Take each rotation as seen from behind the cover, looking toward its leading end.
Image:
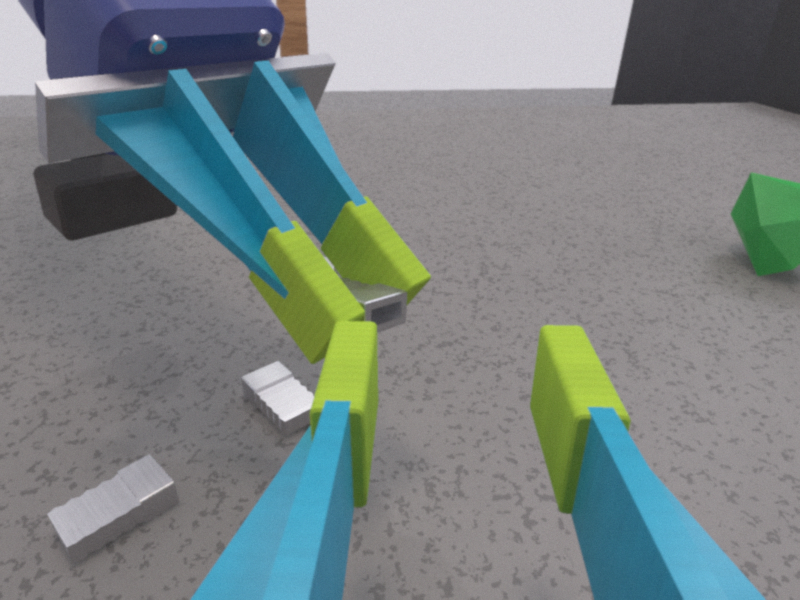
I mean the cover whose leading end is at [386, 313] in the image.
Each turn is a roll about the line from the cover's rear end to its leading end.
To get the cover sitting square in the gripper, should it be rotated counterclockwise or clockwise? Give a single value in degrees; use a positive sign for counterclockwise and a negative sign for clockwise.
-10
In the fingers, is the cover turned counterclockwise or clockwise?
Counterclockwise
